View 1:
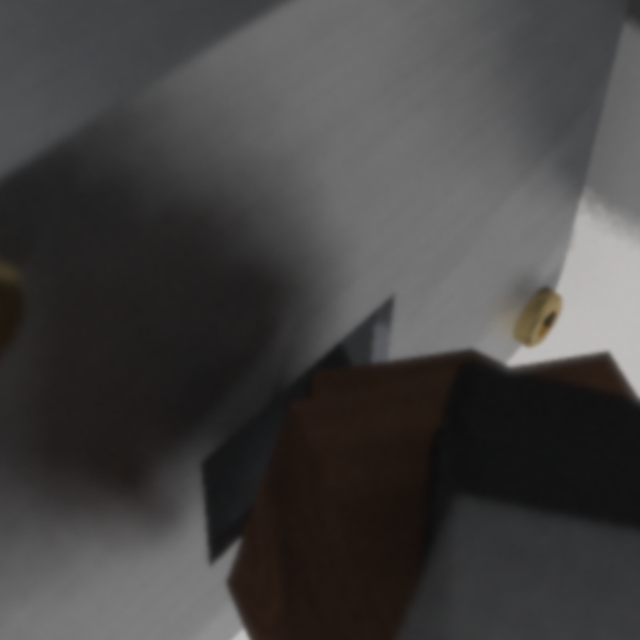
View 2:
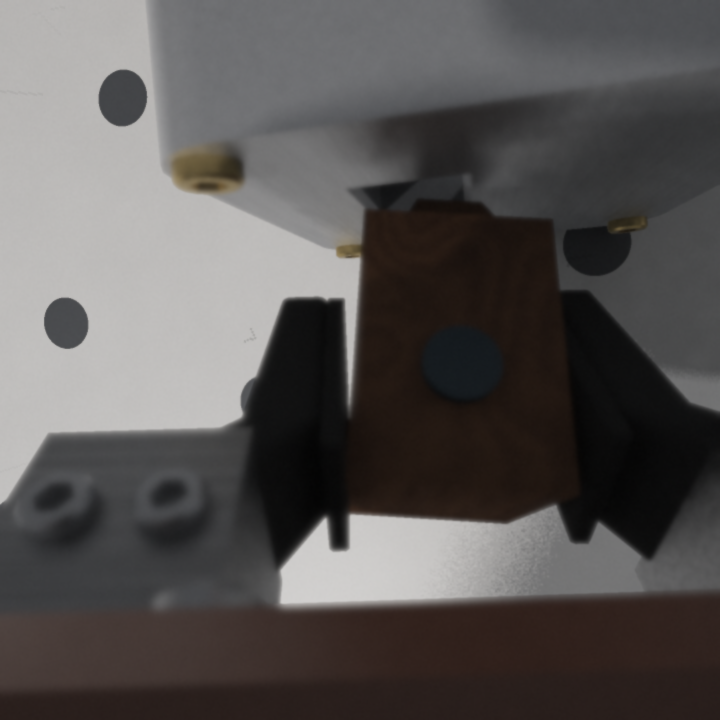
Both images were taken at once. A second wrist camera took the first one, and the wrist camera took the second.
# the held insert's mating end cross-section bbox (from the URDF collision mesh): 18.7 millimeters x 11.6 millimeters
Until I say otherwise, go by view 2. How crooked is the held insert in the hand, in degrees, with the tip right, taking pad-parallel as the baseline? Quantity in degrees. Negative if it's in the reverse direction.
5
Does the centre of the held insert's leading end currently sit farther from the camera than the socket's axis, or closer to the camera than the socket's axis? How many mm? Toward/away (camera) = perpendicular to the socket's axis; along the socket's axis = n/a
Farther, 4.8 mm
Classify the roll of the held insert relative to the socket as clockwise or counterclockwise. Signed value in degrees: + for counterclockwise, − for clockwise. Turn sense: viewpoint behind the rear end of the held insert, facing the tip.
-12
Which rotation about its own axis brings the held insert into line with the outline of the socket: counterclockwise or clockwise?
Counterclockwise
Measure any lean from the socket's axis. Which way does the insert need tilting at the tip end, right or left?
Left
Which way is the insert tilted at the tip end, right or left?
Right
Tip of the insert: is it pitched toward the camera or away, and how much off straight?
Away, 28°
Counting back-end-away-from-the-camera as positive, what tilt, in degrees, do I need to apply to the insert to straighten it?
28 degrees
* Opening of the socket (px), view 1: (302, 429)
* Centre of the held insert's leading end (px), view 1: (380, 394)
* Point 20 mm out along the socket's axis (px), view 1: (500, 565)
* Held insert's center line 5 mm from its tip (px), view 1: (405, 442)
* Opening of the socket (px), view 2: (416, 200)
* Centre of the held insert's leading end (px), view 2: (441, 231)
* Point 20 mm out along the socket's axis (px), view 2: (424, 343)
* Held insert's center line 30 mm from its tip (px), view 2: (441, 427)
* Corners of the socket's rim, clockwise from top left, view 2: (355, 189), (462, 176), (464, 209), (382, 218)
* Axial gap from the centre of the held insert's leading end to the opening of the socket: 3.8 mm
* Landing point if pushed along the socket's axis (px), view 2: (440, 205)
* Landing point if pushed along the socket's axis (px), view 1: (344, 370)
